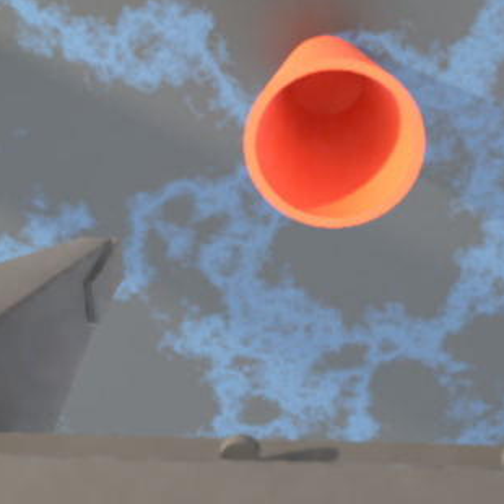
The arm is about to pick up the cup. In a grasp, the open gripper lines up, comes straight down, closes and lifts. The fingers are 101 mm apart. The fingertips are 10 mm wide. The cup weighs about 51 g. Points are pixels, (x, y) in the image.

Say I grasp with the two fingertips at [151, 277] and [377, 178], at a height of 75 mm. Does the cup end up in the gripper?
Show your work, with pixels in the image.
Way in: a finger hits the cup at [387, 208].
Answer: No
